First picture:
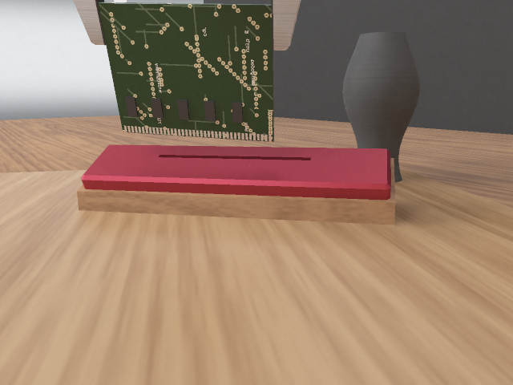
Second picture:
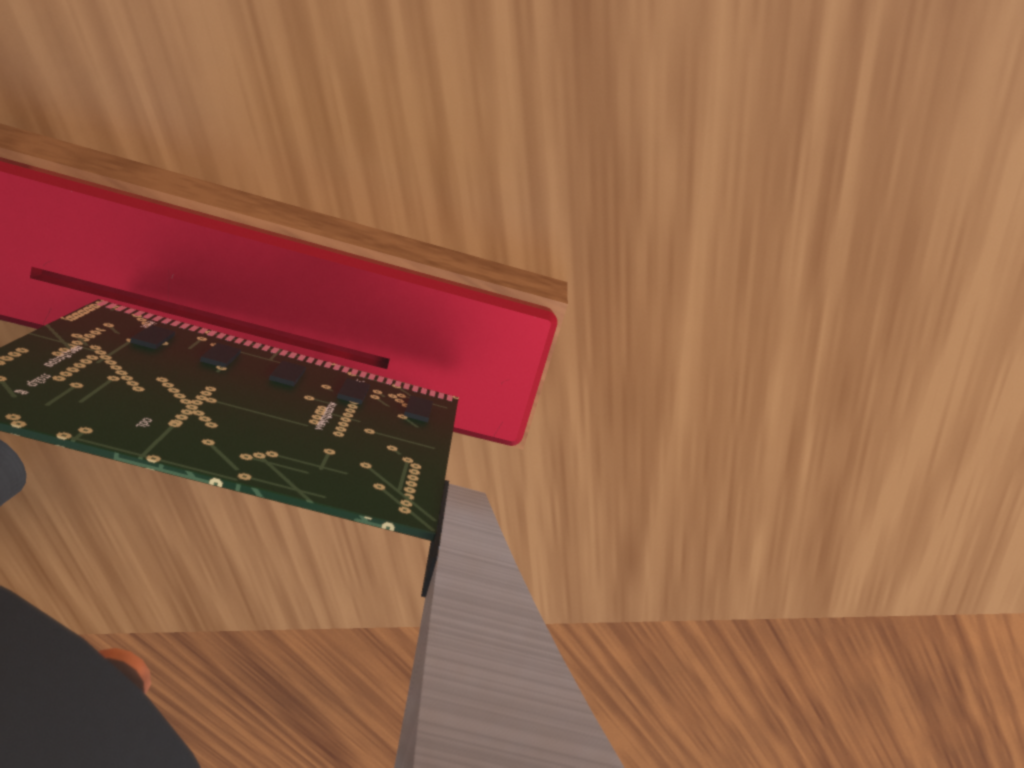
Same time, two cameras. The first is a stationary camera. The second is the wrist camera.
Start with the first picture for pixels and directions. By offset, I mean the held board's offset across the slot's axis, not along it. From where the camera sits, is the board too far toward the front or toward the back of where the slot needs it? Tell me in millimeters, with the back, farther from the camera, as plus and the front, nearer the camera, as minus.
+7 mm
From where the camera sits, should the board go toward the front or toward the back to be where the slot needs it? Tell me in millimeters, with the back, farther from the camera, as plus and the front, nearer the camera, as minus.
-7 mm
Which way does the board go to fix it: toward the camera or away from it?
Toward the camera, 7 mm.
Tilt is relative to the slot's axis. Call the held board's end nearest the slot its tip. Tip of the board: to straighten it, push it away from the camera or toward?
Away
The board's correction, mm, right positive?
17 mm
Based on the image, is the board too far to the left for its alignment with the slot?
Yes
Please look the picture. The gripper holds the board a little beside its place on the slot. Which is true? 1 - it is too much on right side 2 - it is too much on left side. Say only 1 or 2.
2
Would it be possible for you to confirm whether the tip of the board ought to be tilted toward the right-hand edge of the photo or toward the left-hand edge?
It ought to be tilted toward the right-hand edge.
